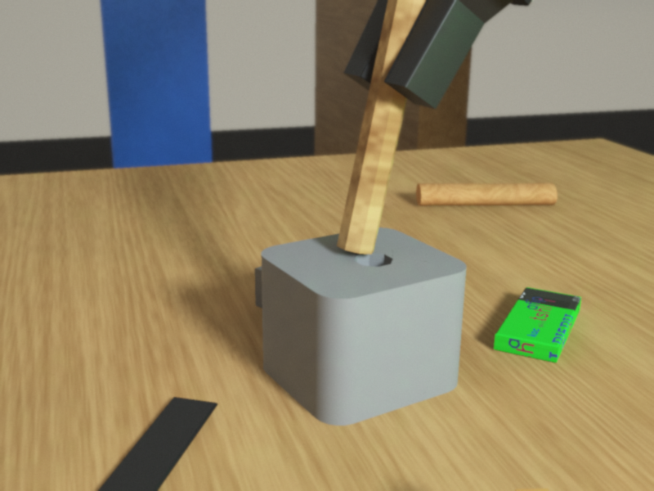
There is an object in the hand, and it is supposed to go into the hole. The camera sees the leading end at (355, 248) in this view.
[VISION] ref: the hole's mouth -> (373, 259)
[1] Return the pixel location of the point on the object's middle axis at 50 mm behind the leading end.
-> (387, 98)
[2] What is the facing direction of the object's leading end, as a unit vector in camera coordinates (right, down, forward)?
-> [-0.20, 0.96, 0.20]
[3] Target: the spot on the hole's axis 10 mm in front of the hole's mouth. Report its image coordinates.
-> (374, 230)
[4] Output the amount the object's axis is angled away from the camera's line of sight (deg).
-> 79°
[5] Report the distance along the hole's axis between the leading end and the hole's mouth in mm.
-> 1.6 mm
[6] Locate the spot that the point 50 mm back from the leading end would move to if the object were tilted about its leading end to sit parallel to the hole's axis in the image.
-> (359, 97)
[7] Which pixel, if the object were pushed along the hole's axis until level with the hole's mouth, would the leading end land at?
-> (355, 253)
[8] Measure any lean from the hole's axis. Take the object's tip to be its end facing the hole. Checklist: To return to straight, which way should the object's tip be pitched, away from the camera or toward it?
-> The tip should be pitched 9° away from the camera.
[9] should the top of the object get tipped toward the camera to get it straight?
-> yes
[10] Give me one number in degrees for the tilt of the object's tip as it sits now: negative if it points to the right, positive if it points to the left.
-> +10°
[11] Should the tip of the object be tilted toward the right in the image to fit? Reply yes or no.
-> yes
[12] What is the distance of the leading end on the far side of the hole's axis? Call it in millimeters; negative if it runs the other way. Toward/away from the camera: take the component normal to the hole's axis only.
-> 5.3
